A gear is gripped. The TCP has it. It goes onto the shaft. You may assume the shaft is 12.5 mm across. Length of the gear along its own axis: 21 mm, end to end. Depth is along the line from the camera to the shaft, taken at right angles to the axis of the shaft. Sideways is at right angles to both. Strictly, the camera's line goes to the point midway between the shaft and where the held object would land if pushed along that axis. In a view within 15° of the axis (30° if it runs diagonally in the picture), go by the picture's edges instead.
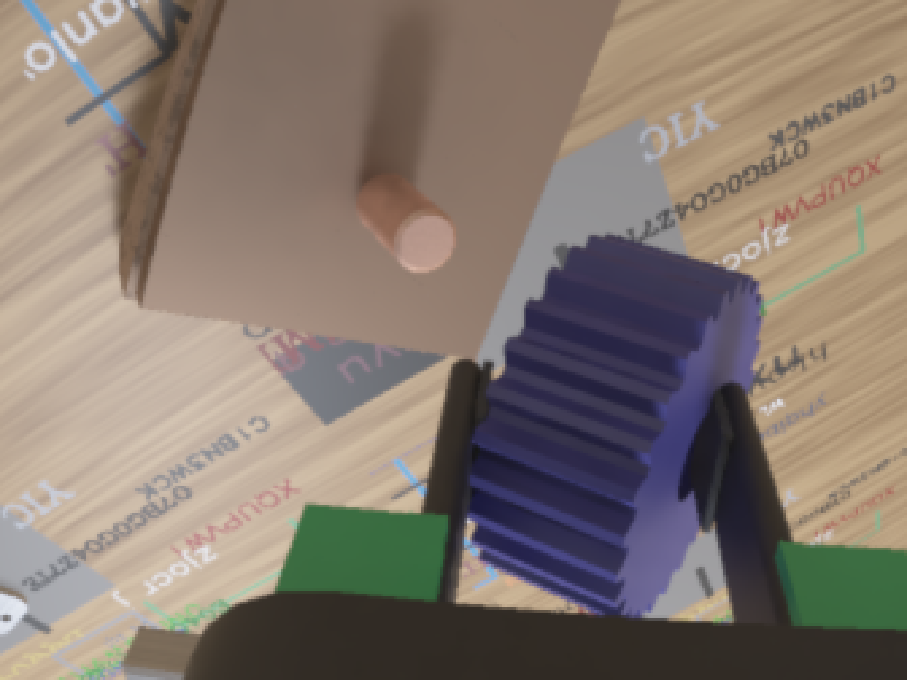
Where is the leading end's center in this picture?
[561, 404]

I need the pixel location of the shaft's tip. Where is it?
[427, 242]

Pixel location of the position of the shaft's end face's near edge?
[409, 224]

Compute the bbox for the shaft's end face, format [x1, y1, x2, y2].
[400, 215, 454, 269]

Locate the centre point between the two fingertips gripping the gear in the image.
[595, 417]

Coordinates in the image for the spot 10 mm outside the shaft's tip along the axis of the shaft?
[448, 262]

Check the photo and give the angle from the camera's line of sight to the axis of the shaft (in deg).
30

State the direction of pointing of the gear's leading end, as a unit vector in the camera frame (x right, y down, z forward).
[-0.86, -0.33, 0.38]

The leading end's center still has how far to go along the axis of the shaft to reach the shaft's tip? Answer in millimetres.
52.5 mm

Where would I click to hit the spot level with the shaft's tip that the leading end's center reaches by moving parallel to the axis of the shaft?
[426, 265]

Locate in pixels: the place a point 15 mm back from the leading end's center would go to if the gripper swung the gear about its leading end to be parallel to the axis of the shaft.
[615, 461]

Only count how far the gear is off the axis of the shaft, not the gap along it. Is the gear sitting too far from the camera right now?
Yes

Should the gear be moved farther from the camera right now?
No

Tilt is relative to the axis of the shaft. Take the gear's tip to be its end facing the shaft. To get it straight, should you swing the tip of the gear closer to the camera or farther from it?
farther

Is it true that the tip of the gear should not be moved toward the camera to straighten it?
Yes

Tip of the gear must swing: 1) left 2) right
2

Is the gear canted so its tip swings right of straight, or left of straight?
Left

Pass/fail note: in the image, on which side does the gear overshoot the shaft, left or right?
Left
